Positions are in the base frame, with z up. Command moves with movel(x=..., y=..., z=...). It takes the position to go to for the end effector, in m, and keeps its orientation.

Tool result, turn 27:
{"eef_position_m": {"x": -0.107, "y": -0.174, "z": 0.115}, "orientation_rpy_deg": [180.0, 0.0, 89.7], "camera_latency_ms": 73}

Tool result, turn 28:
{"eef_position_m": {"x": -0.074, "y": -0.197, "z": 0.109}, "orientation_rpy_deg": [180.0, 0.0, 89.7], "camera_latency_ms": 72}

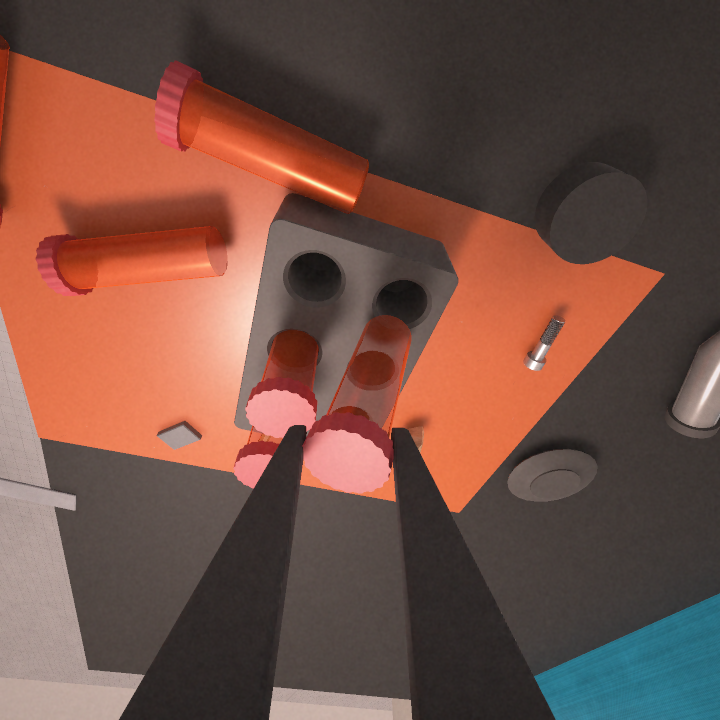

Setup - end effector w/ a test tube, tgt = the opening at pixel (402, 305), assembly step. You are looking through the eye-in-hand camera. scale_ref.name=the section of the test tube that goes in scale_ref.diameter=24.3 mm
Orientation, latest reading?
[180.0, 0.0, 89.7]
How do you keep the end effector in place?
movel(x=-0.074, y=-0.197, z=0.109)
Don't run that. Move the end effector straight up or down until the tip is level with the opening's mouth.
movel(x=-0.074, y=-0.197, z=0.105)
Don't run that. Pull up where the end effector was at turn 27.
{"x": -0.107, "y": -0.174, "z": 0.115}
